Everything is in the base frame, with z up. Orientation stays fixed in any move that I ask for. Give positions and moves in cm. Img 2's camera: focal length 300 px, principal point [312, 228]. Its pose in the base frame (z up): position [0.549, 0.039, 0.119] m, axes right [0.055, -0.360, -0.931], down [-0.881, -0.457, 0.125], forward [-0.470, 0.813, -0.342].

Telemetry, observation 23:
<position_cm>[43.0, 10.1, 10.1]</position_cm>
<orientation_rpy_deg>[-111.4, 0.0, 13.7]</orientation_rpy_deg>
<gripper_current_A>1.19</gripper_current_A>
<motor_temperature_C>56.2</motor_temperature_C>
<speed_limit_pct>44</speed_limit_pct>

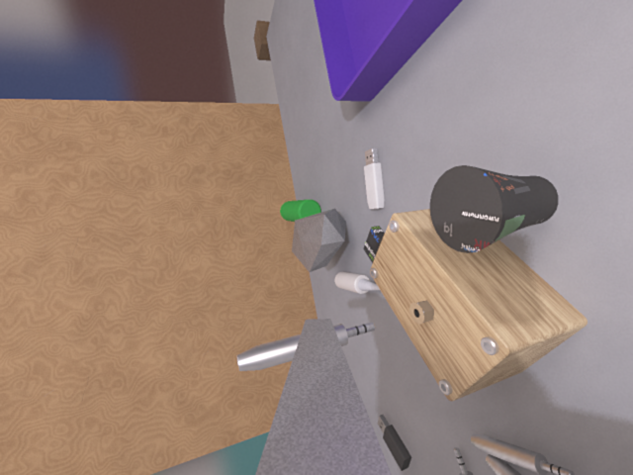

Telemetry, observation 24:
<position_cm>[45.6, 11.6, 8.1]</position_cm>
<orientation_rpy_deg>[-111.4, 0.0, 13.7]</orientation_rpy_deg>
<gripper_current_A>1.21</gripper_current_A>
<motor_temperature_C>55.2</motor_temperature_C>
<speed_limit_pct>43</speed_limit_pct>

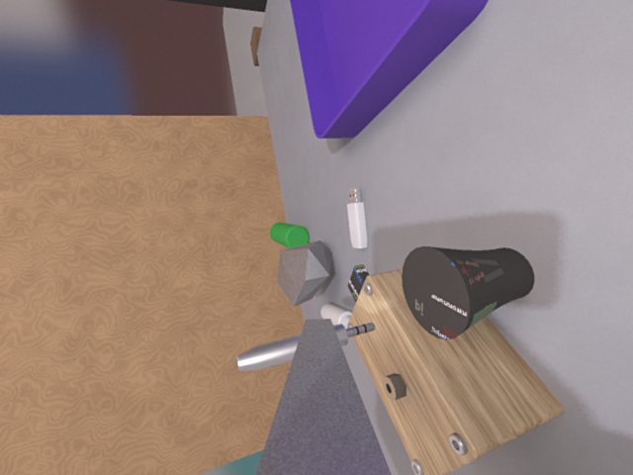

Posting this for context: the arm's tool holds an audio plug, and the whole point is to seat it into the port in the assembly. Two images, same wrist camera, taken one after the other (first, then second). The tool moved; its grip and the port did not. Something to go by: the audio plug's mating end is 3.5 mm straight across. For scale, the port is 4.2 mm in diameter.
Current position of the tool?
[45.6, 11.6, 8.1]
